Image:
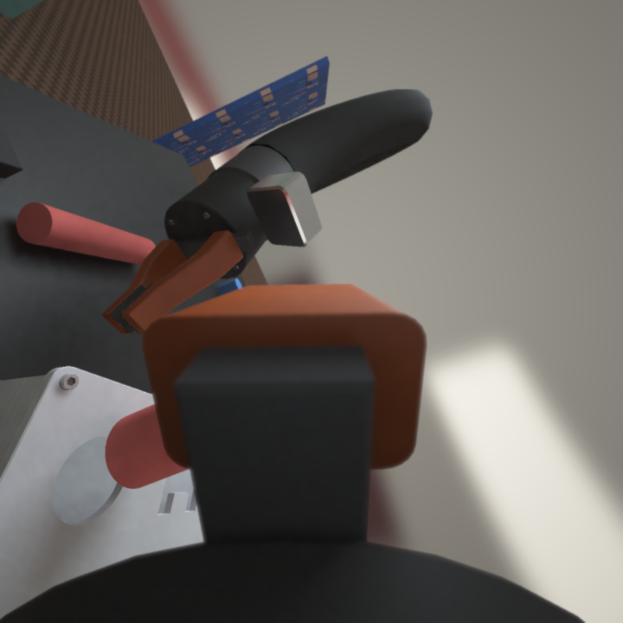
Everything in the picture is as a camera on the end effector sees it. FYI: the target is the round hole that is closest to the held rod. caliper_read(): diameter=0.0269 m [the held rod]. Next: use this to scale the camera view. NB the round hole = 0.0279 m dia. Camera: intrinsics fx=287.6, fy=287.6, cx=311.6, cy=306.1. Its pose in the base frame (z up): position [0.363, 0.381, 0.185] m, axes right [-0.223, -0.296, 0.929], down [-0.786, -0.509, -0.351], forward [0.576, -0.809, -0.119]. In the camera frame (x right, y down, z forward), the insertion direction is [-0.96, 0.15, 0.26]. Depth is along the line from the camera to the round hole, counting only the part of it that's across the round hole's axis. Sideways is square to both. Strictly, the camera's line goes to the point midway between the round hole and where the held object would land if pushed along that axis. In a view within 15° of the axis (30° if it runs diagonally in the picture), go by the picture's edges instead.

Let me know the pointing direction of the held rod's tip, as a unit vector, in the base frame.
[-0.03, -0.05, -1.00]

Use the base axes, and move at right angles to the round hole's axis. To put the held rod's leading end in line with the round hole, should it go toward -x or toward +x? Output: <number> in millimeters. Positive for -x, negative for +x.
9.2

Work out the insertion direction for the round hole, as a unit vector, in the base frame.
[0.24, 0.00, -0.97]

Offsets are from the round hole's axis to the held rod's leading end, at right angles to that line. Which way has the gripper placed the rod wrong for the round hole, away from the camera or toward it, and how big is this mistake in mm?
Away from the camera, 4.1 mm.

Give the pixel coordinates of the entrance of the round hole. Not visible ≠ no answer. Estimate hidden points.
(94, 477)

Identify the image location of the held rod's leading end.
(137, 449)

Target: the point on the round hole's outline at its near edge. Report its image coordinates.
(55, 479)

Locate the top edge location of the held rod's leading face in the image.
(139, 414)

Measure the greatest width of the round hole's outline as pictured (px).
98 px

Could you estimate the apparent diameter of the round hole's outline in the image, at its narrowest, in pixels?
63 px

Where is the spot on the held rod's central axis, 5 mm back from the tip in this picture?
(148, 444)

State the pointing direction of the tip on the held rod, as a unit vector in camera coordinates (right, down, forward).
[-0.90, 0.40, 0.14]

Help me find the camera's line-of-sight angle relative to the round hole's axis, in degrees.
40°

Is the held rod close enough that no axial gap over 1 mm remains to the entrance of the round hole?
No

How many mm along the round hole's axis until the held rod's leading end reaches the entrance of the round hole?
12.3 mm

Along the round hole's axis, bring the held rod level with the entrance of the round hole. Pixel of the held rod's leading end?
(112, 449)
